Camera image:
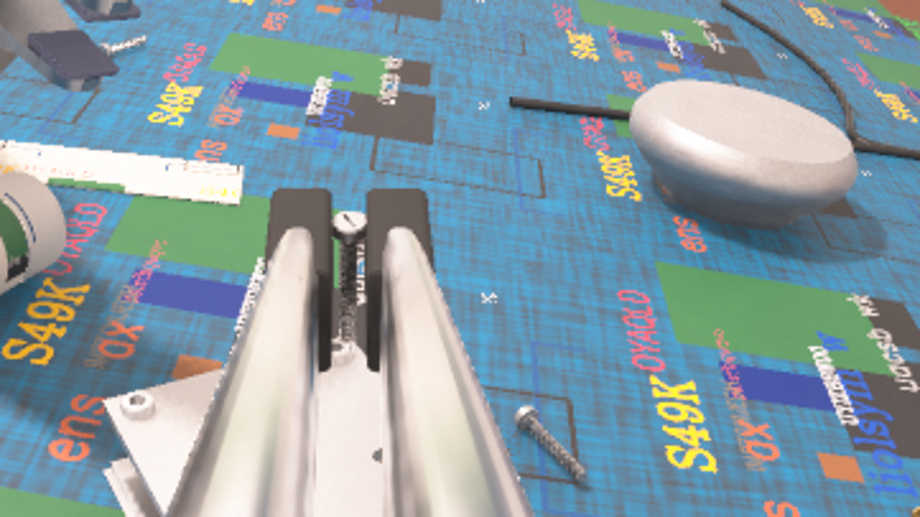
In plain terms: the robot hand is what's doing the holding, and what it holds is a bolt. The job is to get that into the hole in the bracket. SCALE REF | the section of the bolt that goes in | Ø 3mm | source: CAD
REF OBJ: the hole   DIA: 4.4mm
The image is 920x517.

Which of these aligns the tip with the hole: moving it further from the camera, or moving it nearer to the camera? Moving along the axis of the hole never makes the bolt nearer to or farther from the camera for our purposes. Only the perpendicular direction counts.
further
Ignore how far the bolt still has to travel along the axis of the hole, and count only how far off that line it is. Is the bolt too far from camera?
No
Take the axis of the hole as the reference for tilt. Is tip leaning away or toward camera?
away
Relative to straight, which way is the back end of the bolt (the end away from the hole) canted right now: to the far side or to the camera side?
Camera side
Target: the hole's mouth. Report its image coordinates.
(384, 455)
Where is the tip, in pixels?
(346, 338)
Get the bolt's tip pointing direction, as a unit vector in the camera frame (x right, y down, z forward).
[-0.02, 0.79, 0.61]
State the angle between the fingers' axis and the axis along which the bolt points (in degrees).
83 degrees
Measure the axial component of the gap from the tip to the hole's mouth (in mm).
27.8 mm
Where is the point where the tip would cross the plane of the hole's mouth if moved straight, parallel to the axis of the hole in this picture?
(347, 466)
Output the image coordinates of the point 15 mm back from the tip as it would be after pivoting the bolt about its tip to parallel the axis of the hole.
(346, 261)
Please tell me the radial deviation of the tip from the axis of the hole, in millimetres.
7.4 mm
